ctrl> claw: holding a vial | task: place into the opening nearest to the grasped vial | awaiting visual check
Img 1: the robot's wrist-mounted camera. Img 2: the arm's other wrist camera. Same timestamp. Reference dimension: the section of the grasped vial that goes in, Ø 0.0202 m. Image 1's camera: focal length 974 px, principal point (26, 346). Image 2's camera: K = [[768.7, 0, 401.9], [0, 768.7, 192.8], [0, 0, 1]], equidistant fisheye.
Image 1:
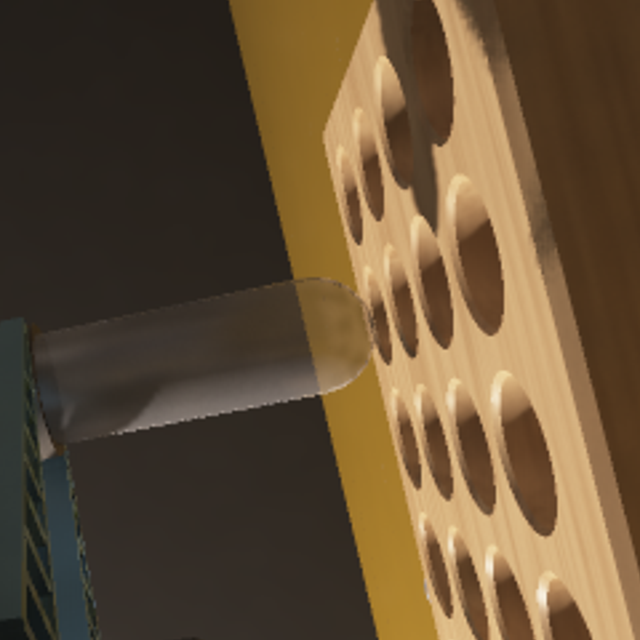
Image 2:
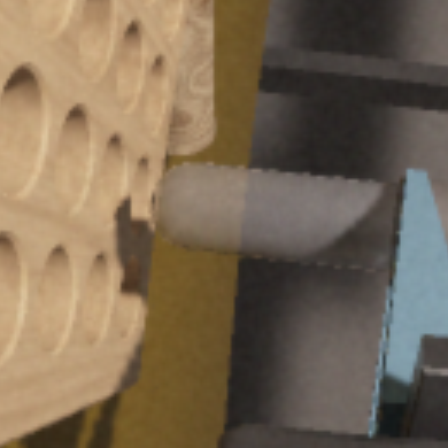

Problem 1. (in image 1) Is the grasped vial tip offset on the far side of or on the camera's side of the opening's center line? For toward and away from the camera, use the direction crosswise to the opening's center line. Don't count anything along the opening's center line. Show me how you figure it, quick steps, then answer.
Image 1: tip at (372, 323), opening at (430, 282)
Image 2: tip at (152, 201), opening at (113, 180)
Let g be the gap along the axis, d the offset away from image 1's camera, and s the offset downward in image 1
s ≈ 4.9 mm
In image 1 it looks 10.4 mm out along the axis: 0.98 g + 0.22 d = 10.4
In image 2 it looks 3.9 mm across the axis (down is positive): -0.98 d - 0.19 s = 3.9
Solving: g = 11.7 mm, d = -4.9 mm
Answer: Camera's side

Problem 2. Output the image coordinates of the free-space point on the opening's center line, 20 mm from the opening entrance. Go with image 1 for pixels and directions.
(313, 306)

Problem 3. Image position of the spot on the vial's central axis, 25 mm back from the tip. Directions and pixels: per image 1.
(225, 353)

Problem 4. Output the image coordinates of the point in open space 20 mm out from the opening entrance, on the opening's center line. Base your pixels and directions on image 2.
(192, 189)

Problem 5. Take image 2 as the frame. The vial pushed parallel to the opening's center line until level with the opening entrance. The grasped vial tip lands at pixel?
(105, 196)

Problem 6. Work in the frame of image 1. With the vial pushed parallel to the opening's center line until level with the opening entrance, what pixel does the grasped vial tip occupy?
(443, 309)

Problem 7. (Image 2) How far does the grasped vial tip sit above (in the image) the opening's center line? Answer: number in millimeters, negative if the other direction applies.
-3.9
